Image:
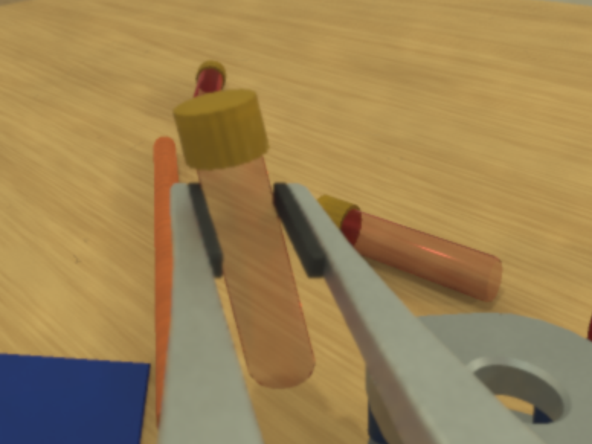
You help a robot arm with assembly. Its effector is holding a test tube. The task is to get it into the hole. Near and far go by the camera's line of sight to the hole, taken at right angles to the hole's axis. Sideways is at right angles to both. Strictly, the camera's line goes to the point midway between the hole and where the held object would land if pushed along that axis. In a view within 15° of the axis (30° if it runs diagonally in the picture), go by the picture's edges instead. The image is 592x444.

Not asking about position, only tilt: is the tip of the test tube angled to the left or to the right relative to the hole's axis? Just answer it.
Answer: Right

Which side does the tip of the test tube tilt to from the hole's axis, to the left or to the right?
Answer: Right

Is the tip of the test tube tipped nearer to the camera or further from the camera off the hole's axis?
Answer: Nearer
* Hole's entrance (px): (515, 388)
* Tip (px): (282, 369)
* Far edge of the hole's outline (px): (510, 361)
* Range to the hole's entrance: 15.0 cm
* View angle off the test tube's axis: 58°
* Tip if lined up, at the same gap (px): (516, 374)
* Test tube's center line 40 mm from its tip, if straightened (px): (277, 145)
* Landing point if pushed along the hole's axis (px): (282, 383)
